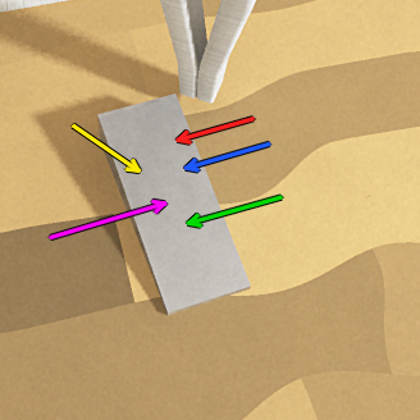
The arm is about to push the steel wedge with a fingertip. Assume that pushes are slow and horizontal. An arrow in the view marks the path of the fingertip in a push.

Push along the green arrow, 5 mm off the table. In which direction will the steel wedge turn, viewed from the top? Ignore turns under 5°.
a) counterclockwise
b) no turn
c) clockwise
c
